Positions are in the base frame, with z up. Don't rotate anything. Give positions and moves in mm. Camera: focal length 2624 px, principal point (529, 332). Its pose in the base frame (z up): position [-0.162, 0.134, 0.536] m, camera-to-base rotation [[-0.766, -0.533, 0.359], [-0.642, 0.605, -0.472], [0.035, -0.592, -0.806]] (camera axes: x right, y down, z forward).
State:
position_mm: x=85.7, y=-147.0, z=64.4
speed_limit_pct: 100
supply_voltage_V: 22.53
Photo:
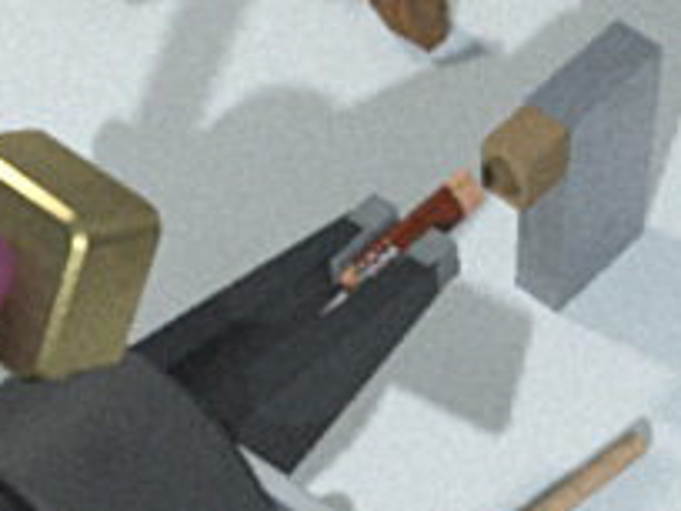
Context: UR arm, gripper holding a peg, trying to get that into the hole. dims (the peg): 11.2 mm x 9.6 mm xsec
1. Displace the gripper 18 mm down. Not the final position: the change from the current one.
x=0.0, y=0.0, z=-18.0
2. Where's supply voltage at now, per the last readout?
22.53 V
